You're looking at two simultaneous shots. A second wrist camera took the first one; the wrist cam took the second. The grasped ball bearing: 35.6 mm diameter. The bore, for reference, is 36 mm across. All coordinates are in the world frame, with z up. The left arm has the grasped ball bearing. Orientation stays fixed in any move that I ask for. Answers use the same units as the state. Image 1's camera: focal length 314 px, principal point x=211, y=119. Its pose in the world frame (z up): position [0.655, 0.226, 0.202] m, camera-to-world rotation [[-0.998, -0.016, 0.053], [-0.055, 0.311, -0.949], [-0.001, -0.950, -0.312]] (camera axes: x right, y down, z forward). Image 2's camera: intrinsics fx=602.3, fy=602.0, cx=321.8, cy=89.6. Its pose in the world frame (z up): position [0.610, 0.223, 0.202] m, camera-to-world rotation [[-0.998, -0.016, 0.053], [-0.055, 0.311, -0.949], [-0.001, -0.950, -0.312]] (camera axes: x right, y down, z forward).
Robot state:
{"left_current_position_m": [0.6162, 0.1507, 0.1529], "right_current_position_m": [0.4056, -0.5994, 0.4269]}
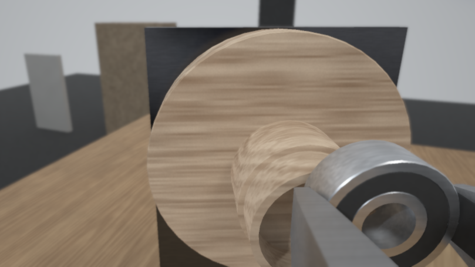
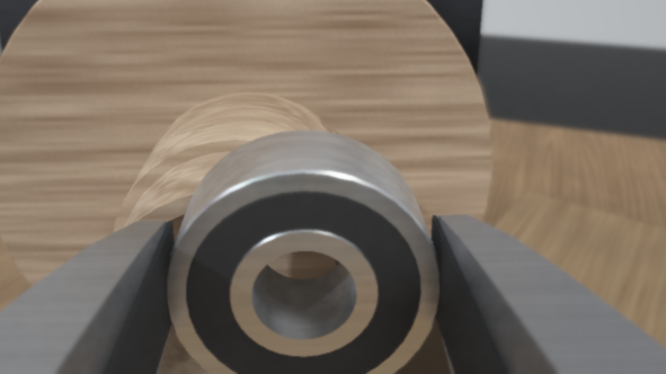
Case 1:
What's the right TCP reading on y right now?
-0.5994
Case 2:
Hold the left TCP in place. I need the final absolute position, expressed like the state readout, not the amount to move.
[0.6162, 0.1507, 0.1529]
